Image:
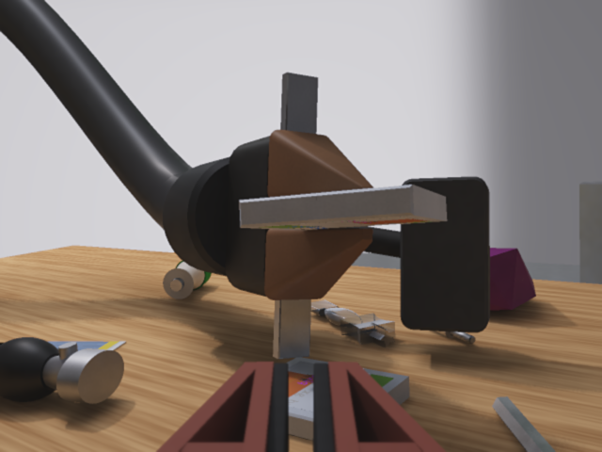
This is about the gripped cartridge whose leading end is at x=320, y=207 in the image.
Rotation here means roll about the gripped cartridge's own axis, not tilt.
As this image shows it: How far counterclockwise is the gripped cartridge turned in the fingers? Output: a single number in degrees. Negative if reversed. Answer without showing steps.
5
